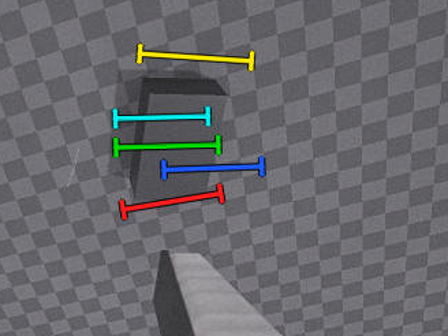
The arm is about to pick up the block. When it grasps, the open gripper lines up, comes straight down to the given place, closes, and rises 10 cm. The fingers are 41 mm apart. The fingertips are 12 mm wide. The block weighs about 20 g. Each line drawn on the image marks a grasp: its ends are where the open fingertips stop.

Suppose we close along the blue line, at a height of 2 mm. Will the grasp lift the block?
No
